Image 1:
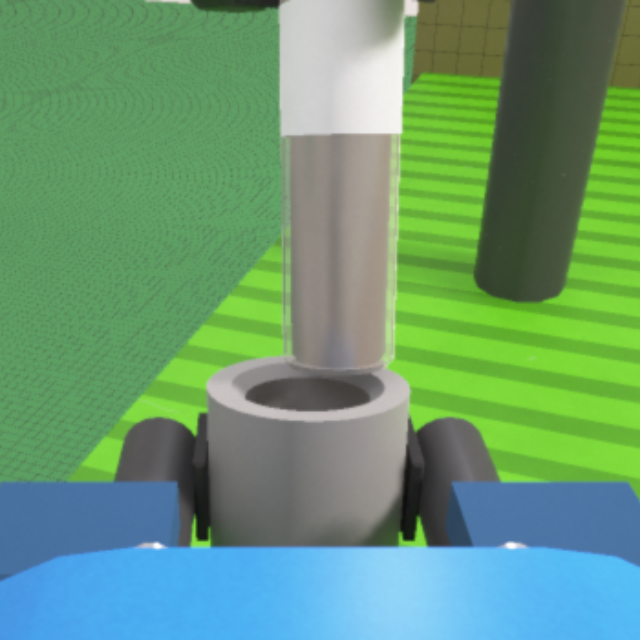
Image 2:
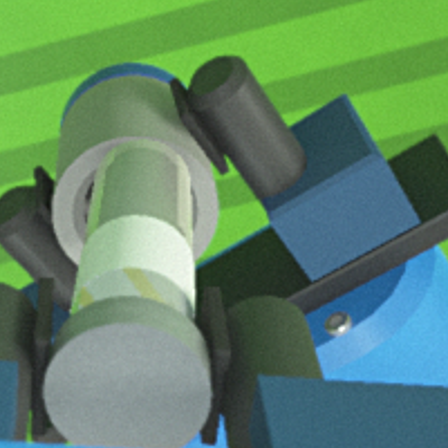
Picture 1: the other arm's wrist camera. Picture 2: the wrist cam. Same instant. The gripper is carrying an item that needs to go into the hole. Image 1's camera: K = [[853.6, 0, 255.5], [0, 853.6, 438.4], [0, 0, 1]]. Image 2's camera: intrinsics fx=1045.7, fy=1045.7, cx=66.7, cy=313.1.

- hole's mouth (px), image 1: [307, 384]
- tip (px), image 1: [338, 363]
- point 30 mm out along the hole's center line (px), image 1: [313, 155]
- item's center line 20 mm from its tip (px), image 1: [339, 218]
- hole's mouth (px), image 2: [135, 213]
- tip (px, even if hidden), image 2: [142, 182]
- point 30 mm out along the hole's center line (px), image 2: [139, 308]
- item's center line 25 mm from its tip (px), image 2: [137, 249]
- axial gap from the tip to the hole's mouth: 1.5 mm
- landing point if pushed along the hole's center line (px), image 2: [142, 178]
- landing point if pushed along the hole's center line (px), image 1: [337, 373]
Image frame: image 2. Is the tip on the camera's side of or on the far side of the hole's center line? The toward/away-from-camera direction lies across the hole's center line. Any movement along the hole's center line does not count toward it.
camera's side
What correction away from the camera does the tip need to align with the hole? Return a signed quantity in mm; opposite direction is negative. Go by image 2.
6.3
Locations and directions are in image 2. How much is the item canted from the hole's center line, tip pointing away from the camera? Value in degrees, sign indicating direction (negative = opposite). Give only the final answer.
3
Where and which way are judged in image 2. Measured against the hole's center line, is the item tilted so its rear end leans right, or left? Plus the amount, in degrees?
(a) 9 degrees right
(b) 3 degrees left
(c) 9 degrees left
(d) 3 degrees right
b
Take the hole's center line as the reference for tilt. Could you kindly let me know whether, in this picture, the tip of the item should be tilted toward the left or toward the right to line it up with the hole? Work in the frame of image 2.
The tip should be tilted toward the left.
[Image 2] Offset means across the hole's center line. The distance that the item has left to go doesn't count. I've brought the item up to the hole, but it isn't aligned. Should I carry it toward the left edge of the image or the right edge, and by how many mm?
The left edge, 1.5 mm
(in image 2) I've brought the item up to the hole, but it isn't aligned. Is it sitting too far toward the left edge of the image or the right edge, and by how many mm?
The right edge, 1.5 mm
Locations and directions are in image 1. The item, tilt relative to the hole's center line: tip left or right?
right
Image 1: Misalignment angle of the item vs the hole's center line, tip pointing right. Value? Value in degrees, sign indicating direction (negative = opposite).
2
